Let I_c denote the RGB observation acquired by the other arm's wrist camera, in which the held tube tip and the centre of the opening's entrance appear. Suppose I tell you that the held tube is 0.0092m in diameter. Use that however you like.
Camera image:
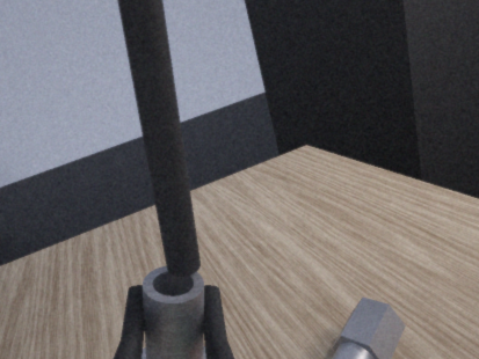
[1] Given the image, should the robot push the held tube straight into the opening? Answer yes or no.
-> No. Tilt the held tube's back end 7 degrees right and 3 degrees away from the camera, pivoting on its tip. Shift the held tube 2.8 mm left and 6.5 mm towards the camera. Then push it straight in.

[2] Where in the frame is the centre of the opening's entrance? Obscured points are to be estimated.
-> (173, 282)

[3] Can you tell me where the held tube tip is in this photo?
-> (183, 265)

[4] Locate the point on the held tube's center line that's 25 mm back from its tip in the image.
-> (170, 181)

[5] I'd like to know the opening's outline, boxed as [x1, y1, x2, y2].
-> [152, 270, 193, 296]

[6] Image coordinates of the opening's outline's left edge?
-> (152, 283)

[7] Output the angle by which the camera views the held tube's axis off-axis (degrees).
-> 54

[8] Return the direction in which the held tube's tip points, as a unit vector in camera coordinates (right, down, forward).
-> [0.14, 0.92, 0.35]

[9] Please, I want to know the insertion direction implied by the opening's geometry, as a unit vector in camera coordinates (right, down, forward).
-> [0.02, 0.95, 0.30]

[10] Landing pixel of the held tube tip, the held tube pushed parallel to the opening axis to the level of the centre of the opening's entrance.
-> (183, 268)
